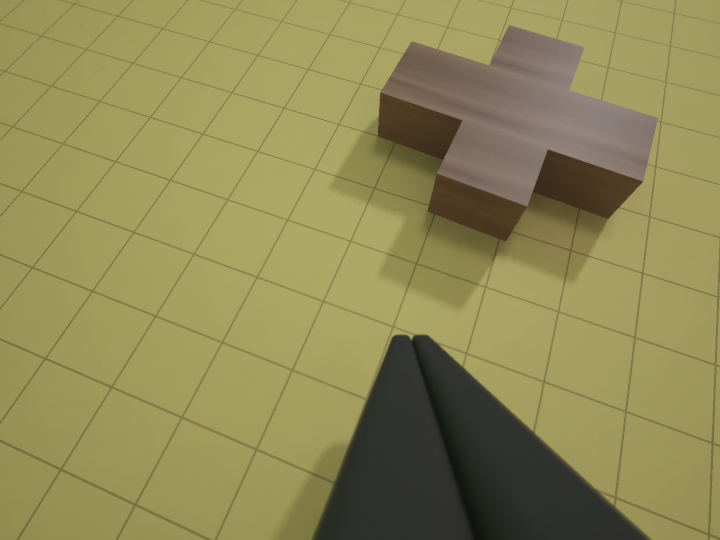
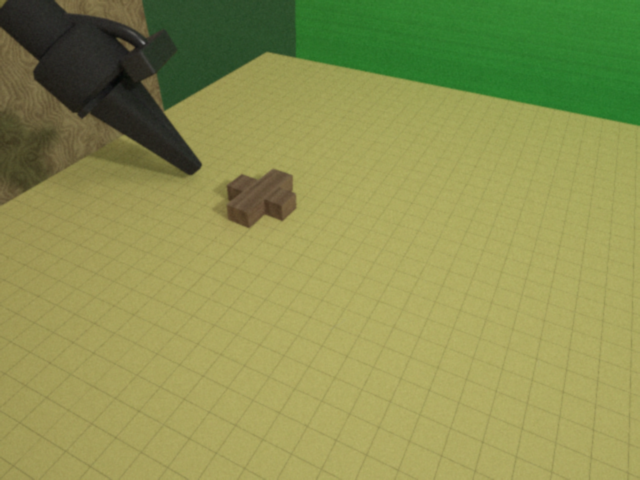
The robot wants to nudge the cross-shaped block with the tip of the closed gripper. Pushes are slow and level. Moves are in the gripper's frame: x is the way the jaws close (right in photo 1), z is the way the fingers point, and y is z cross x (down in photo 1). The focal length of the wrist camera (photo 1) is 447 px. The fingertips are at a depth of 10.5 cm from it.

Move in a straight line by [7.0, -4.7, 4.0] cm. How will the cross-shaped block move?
It slides, and turns counterclockwise by about 20° (seen from above).

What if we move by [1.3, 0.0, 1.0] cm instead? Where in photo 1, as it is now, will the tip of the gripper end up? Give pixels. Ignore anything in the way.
[457, 348]

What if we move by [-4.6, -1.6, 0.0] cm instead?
[209, 303]

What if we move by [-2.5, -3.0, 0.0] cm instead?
[299, 240]
